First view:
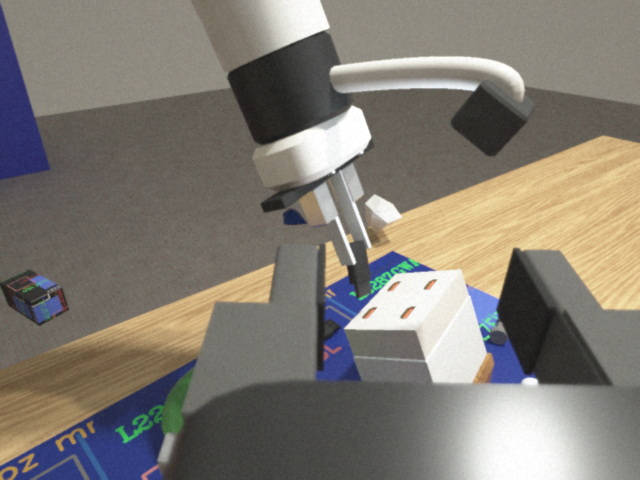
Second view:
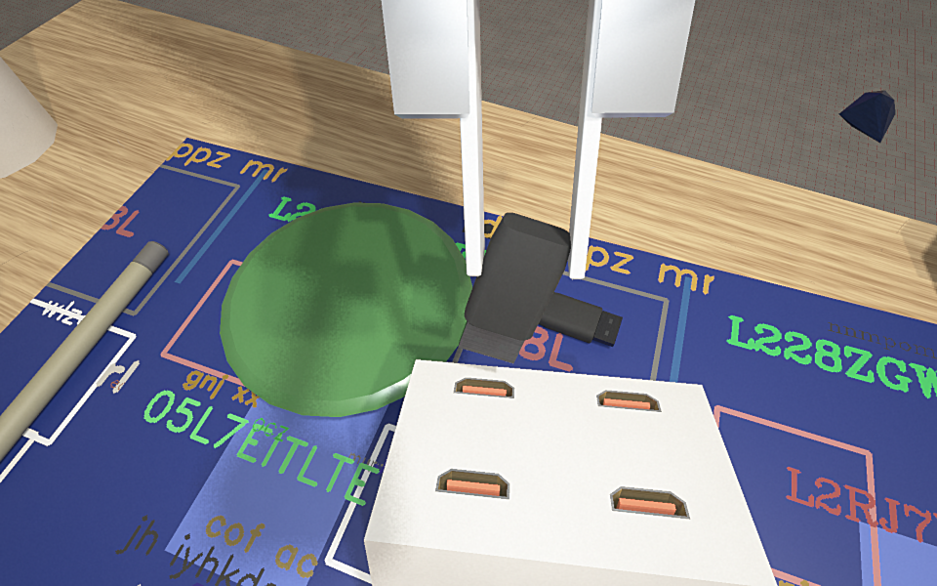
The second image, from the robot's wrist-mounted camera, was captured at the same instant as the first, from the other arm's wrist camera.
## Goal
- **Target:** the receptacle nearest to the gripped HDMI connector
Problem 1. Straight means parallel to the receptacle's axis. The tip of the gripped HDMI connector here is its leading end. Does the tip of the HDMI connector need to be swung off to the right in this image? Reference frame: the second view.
Yes.
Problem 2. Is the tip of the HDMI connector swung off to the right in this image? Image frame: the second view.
No.
